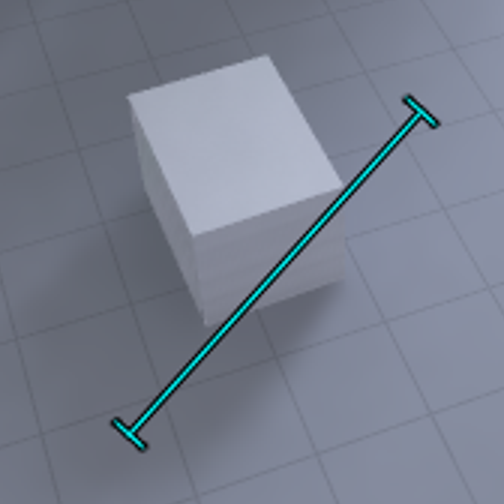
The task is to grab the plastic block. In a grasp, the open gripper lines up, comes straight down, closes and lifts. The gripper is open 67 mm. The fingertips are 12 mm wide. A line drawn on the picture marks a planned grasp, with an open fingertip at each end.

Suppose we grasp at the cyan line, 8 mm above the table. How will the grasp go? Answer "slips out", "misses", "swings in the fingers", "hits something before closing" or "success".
slips out
